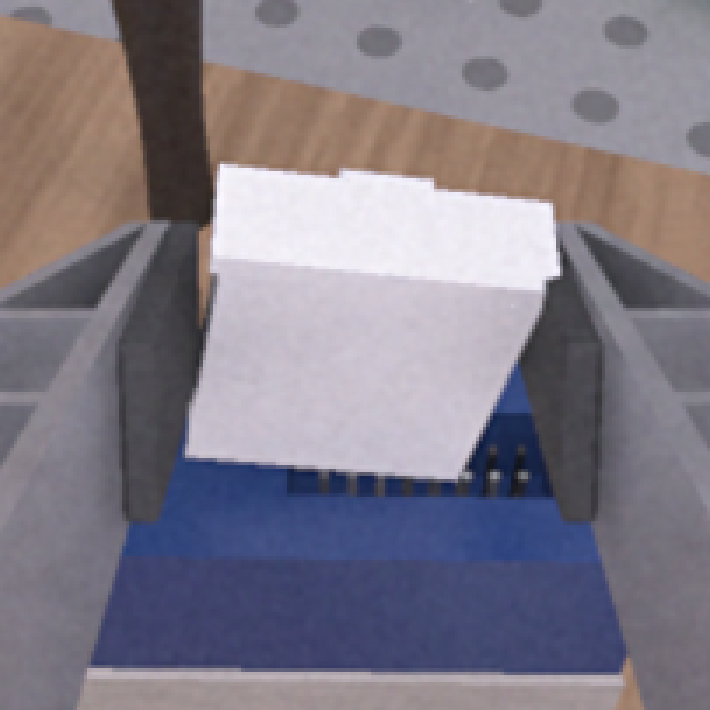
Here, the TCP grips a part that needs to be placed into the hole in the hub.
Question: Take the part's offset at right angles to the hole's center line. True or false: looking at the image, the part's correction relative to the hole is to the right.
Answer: True

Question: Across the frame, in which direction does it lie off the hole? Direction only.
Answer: left

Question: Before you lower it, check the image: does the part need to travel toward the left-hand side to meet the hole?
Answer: No

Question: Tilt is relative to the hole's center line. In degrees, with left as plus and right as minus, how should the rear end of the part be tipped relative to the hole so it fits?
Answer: +10°

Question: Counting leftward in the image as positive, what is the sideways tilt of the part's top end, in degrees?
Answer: -10°
